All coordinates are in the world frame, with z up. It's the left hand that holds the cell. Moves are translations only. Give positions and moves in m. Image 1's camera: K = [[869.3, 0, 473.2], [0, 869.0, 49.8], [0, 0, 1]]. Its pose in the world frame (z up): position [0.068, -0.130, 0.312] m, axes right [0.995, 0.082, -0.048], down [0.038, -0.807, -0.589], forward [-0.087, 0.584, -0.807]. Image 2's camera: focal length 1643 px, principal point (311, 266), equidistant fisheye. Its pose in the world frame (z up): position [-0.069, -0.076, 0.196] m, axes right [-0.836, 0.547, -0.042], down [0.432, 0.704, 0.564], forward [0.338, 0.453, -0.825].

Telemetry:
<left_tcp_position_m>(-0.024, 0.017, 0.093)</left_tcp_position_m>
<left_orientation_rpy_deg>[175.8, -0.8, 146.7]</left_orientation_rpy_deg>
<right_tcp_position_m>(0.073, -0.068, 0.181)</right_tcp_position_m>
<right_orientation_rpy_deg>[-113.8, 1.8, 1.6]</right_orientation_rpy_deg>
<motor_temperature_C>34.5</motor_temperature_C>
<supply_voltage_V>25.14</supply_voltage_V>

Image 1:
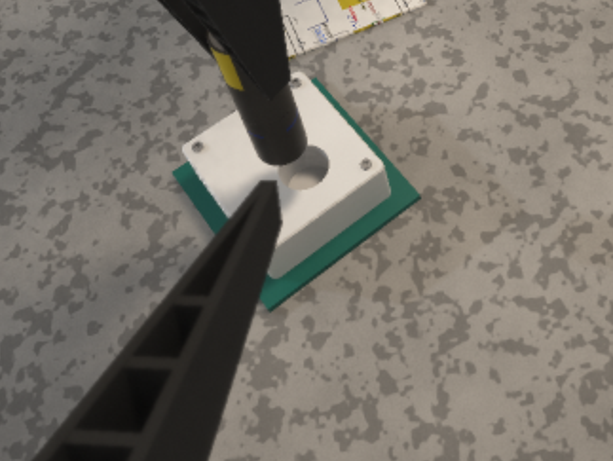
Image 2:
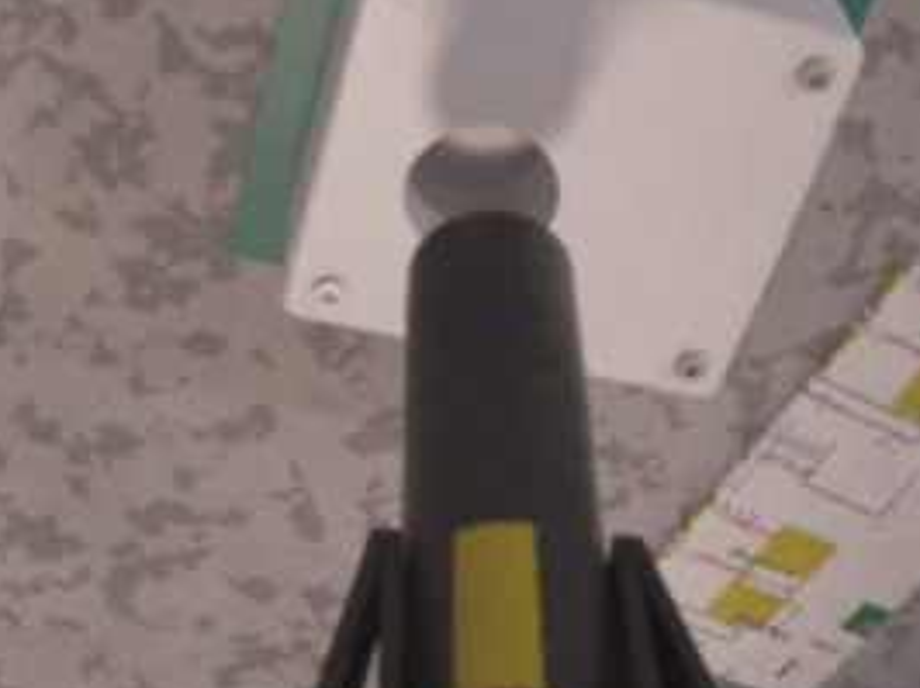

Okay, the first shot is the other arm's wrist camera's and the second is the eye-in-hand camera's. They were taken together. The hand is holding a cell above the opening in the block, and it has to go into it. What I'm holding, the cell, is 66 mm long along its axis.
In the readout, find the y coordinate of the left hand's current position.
0.017 m
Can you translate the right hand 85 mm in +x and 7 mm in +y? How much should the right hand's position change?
(0.085, 0.007, 0.000)
